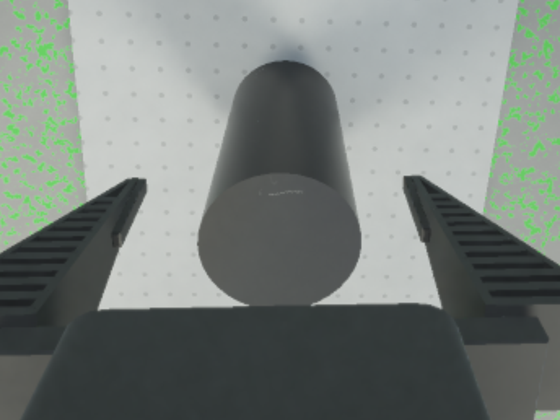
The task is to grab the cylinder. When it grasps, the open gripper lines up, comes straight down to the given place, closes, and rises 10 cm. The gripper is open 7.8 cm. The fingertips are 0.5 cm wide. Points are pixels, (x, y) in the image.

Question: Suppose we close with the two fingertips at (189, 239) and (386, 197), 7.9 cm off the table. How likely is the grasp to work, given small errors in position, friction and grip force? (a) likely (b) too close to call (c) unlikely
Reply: a
